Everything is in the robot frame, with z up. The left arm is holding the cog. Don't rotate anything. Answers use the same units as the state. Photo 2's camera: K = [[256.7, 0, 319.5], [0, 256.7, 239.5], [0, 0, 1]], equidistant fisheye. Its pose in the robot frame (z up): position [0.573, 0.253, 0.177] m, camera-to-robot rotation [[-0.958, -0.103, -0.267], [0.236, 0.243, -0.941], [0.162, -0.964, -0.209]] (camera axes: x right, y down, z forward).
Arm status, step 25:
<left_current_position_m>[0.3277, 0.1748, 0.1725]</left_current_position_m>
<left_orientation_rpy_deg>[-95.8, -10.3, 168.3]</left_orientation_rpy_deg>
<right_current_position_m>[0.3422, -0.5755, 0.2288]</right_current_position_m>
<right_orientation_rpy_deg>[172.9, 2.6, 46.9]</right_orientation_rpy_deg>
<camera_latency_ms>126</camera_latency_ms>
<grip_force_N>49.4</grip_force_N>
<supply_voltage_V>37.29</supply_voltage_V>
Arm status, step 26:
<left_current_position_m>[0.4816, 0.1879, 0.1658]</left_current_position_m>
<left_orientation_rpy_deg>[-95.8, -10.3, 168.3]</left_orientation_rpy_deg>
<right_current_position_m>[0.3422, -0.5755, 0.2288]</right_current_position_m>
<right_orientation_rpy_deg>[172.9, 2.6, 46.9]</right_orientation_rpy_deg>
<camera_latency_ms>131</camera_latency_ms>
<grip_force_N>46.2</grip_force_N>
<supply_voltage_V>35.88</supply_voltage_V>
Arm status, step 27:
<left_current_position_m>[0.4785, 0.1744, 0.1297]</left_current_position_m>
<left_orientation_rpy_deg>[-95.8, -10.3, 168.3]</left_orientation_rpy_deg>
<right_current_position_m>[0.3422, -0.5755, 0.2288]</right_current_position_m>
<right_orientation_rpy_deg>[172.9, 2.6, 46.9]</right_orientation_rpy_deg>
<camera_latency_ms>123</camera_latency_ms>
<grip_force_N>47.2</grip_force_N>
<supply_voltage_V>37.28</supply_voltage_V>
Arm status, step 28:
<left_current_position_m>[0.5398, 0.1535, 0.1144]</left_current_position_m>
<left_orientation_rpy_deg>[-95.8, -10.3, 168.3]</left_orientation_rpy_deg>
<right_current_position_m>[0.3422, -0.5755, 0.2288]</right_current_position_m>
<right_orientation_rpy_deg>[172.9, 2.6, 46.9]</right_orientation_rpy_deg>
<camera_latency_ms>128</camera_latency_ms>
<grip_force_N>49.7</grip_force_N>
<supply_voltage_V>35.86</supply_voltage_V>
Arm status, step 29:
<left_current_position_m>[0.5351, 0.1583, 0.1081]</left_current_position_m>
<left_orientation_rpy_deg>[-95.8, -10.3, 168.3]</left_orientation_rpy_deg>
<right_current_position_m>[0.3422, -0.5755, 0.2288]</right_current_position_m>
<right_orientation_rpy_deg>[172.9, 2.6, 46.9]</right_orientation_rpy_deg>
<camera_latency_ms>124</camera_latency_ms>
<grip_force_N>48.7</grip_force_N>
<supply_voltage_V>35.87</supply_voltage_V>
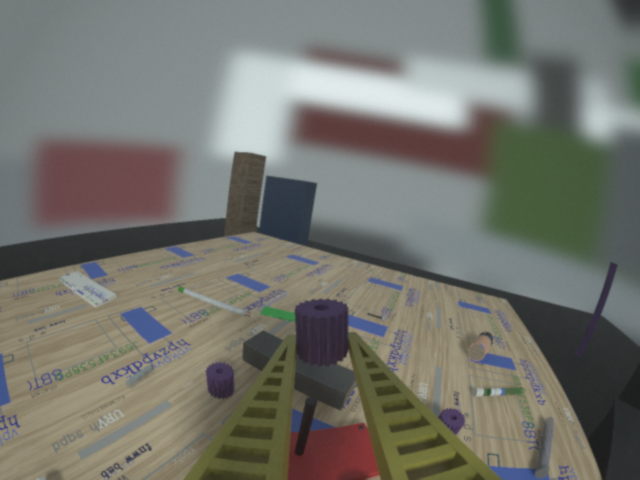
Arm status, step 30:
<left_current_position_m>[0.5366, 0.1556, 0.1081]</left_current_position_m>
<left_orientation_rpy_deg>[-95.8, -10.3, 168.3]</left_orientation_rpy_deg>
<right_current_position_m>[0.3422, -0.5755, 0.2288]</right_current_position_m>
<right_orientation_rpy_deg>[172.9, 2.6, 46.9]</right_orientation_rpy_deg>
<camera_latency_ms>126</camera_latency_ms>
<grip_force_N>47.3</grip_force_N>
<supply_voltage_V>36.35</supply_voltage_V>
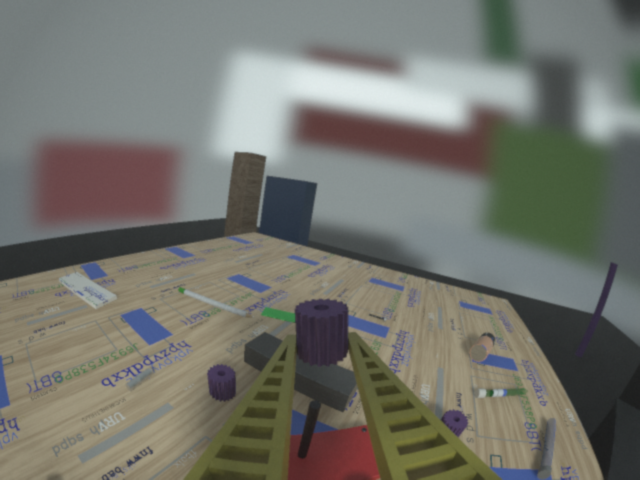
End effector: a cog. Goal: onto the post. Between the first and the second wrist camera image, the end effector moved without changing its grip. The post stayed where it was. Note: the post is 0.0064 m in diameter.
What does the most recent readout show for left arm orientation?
[-95.8, -10.3, 168.3]
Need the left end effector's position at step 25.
[0.3277, 0.1748, 0.1725]
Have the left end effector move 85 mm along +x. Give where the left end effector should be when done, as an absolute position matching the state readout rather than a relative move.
[0.6216, 0.1556, 0.1081]
